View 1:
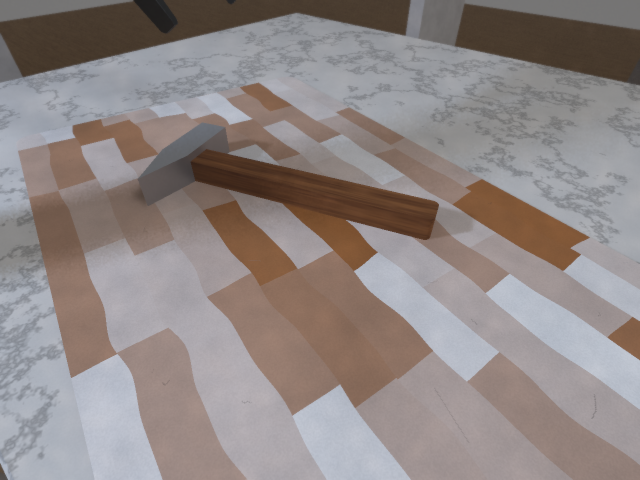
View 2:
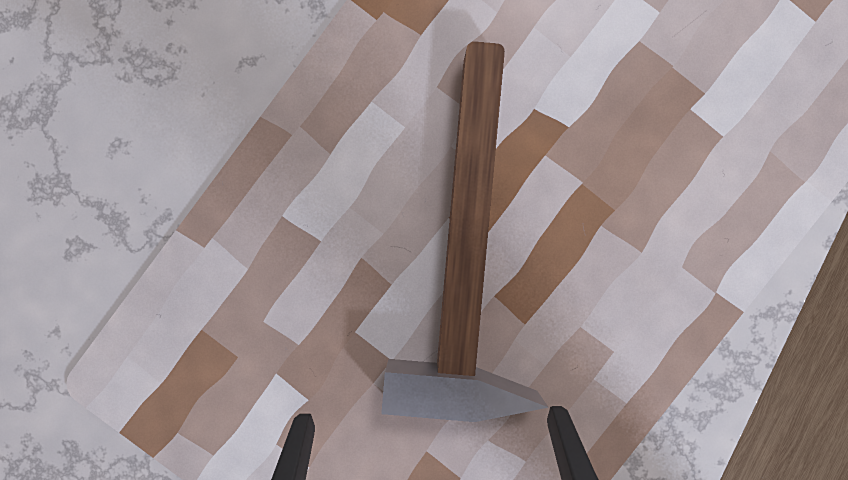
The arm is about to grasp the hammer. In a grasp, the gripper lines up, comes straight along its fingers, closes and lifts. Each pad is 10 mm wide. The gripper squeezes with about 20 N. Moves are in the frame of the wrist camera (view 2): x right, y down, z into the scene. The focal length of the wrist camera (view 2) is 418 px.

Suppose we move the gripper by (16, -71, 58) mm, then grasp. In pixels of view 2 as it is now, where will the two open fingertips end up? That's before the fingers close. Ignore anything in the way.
(383, 205) and (545, 200)

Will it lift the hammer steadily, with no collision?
No
